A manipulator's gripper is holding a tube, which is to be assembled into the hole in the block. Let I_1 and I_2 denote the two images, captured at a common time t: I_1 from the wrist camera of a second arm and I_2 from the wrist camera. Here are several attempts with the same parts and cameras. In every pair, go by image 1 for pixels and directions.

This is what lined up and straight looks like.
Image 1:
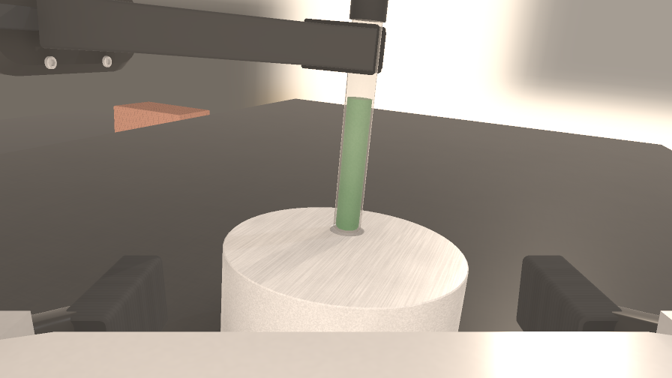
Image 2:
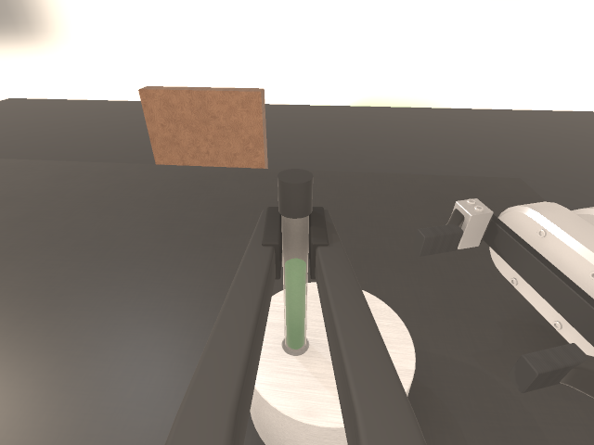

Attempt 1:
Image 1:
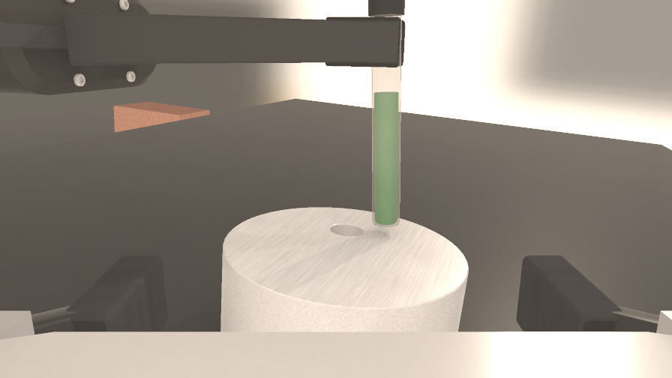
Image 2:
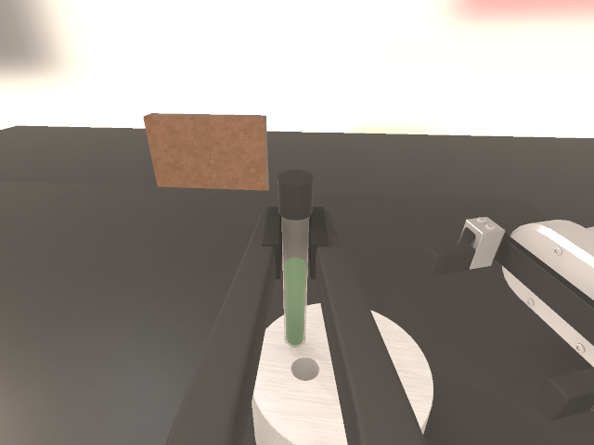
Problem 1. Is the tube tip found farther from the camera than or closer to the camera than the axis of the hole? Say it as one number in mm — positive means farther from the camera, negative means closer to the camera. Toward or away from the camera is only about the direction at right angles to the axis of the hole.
+3
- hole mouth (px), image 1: [346, 229]
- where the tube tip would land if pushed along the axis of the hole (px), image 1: [385, 231]
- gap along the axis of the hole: 4 mm

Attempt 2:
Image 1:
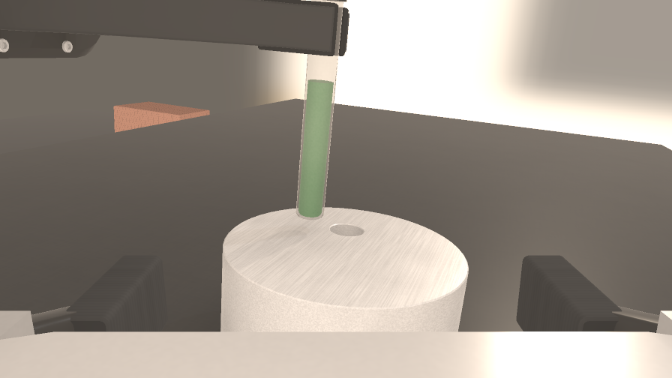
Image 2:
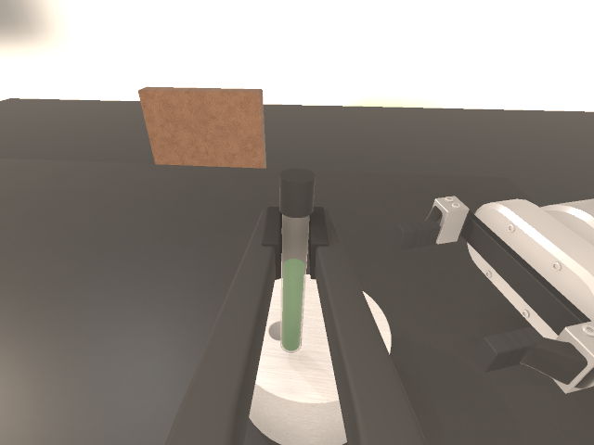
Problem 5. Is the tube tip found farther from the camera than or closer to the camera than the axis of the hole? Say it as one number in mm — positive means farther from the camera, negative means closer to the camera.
-3
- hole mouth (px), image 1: [346, 229]
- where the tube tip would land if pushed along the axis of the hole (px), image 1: [308, 228]
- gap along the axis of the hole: 6 mm
